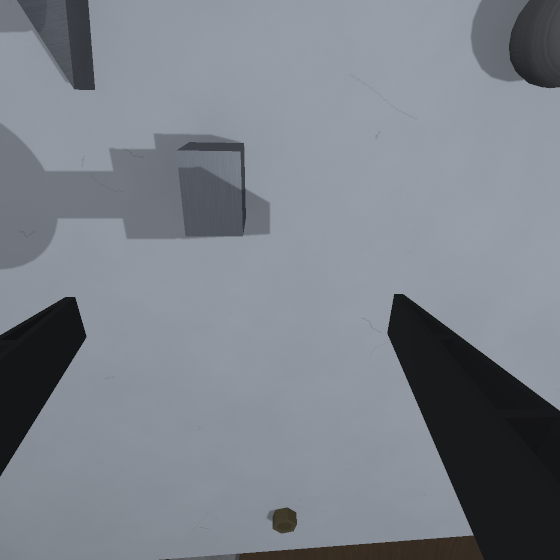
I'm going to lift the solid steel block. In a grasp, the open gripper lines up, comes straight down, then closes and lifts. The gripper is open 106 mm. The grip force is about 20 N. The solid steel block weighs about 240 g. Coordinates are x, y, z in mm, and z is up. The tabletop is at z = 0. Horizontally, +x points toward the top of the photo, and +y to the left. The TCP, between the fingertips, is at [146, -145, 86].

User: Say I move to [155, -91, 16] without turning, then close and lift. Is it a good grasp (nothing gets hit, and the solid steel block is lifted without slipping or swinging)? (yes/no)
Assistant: no

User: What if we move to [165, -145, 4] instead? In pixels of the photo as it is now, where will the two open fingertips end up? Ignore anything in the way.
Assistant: [143, 198] and [348, 198]

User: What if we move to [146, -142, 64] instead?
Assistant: [98, 287] and [366, 285]
